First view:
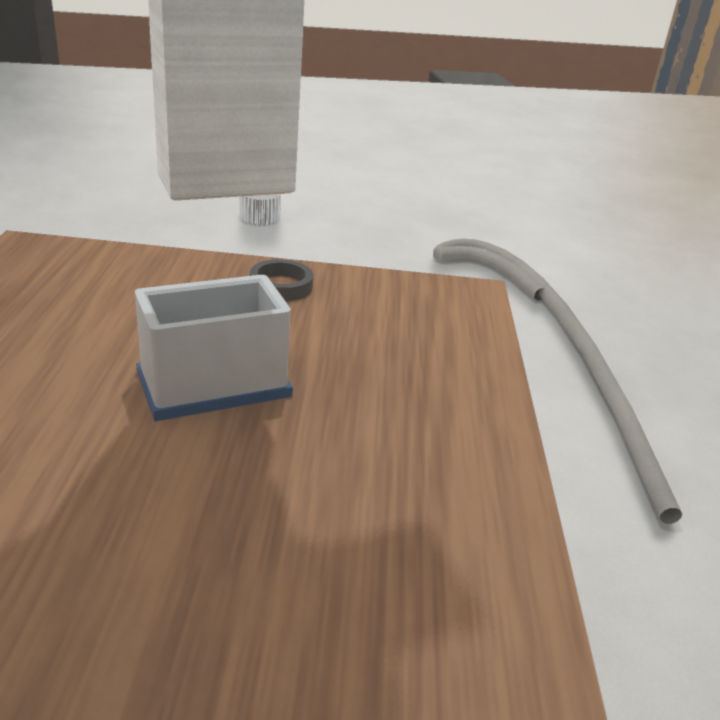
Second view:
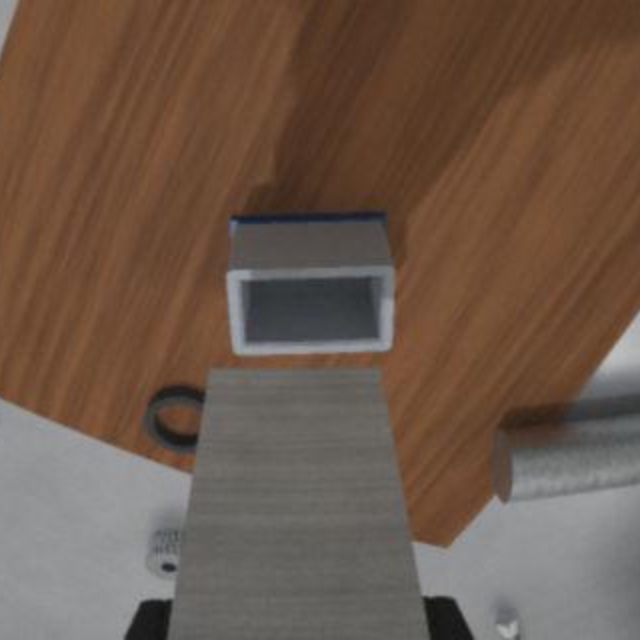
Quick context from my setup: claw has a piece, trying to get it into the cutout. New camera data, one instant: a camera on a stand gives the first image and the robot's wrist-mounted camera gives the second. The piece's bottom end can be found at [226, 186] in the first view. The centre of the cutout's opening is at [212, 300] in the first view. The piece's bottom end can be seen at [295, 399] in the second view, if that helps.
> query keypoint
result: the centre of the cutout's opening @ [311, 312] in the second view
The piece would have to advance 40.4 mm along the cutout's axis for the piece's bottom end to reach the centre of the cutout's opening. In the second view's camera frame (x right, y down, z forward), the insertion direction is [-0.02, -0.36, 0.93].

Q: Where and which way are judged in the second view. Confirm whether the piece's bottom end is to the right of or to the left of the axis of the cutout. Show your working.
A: Tip at [295, 399], cutout at [311, 312]
Gap along the axis ≈ 40.4 mm
Pushed straight in, it lands at [294, 310]
Its miss has a component of 17.5 px to the left
Scale that way ≈ 3.48 px/mm
Offset = 17.5 / 3.48 = 5.0 mm
Answer: left
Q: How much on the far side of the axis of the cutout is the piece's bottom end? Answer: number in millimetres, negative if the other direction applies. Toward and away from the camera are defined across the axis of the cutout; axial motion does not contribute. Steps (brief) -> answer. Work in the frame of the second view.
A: The second view: tip at [295, 399], cutout at [311, 312]
The first view: tip at [226, 186], cutout at [212, 300]
Let g be the gap along the axis, d the offset away from the second view's camera, and s the offset to the right in the second view
s ≈ -5.0 mm
In the second view it looks 20.7 mm out along the axis: 0.53 g + 0.85 d + 0.02 s = 20.7
In the first view it looks 35.9 mm out along the axis: 0.88 g + 0.46 d - 0.12 s = 35.9
Solving: g = 40.5 mm, d = -0.8 mm
Answer: -0.8
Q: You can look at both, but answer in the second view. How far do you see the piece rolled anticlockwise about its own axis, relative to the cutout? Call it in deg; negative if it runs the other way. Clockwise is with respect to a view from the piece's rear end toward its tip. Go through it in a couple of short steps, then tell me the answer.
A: Across its tip, its midline runs from [218, 399] to [371, 397]
Matched to the cutout, that would run from [218, 400] to [371, 396]
So it's rolled about 1° clockwise
Answer: -1
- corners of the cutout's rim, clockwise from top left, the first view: [146, 292], [258, 279], [278, 307], [160, 323]
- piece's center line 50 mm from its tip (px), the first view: [225, 15]
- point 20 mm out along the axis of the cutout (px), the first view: [211, 246]
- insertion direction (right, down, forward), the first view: [-0.09, 0.84, 0.54]
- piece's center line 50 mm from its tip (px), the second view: [297, 562]
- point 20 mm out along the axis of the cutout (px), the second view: [313, 352]
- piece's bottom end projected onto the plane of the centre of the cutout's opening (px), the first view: [227, 299]
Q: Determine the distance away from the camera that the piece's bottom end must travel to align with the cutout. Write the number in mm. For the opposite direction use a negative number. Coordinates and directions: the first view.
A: -0.6
